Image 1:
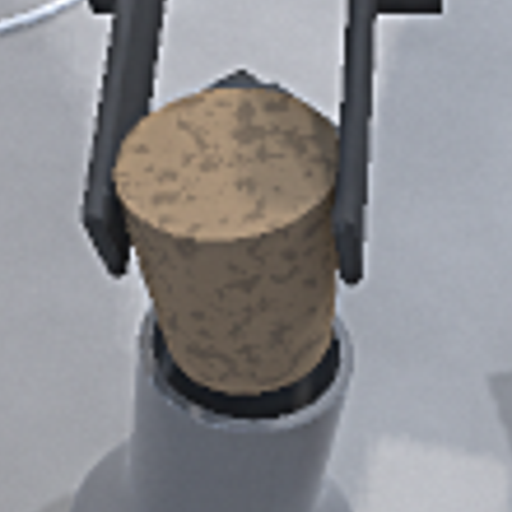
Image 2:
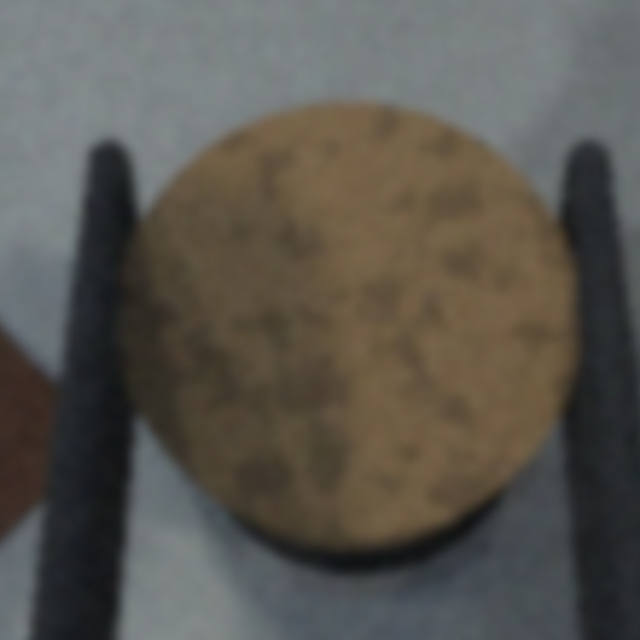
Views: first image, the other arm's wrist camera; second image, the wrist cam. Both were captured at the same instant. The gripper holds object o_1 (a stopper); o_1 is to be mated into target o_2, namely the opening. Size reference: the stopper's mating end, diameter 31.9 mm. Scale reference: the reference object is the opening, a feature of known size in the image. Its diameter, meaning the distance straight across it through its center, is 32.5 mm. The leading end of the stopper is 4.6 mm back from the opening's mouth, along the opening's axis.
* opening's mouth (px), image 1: [246, 344]
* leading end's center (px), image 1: [249, 328]
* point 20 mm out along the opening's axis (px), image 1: [260, 262]
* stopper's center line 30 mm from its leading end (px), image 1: [232, 197]
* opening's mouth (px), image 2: [358, 412]
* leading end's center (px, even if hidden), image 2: [348, 403]
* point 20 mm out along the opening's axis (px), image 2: [314, 382]
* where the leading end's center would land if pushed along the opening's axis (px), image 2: [358, 409]
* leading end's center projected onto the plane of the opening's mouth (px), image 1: [246, 346]
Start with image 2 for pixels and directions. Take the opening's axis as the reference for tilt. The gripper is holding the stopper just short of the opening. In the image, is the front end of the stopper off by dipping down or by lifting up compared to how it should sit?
down
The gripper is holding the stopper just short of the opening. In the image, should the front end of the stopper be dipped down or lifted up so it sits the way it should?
up
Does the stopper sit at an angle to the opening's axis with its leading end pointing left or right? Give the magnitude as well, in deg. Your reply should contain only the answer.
left, 11 degrees
